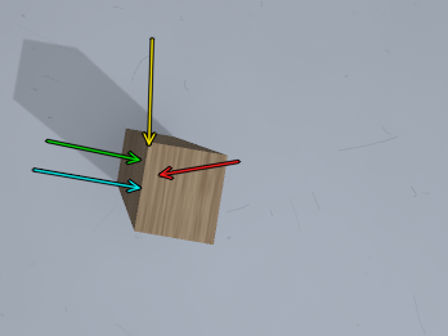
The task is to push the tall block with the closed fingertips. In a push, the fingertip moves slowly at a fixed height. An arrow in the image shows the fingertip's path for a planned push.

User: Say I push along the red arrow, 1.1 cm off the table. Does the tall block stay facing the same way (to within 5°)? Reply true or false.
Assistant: false

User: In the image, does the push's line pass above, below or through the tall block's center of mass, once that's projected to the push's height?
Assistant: Below it

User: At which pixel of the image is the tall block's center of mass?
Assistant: (159, 172)

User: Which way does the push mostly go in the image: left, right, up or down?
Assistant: left

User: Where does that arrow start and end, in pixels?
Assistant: From (238, 161) to (160, 174)
